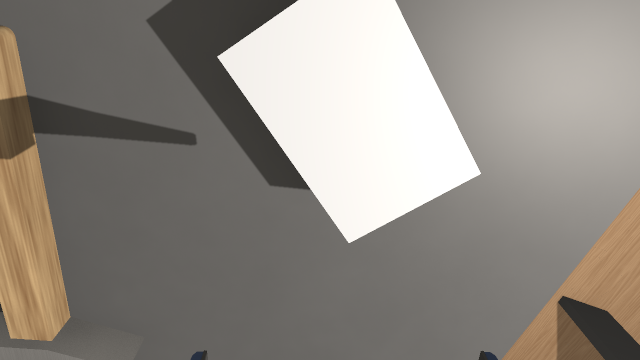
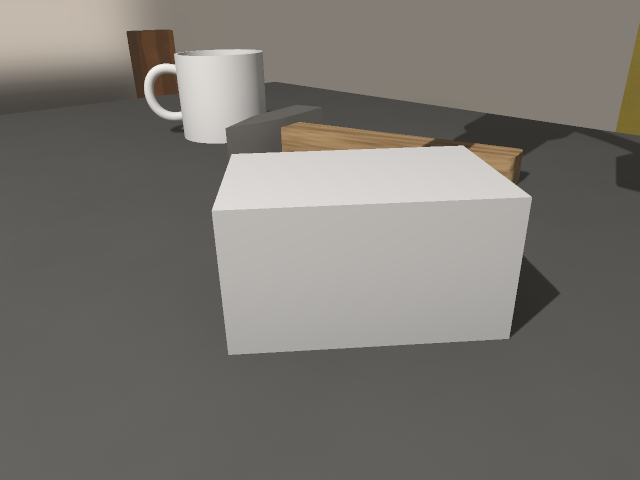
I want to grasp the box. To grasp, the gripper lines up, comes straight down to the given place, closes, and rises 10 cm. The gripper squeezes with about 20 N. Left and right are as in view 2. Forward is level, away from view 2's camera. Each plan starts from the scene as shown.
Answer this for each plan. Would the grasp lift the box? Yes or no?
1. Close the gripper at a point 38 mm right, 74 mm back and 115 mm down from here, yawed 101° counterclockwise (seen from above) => No
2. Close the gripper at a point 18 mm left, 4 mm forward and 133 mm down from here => No
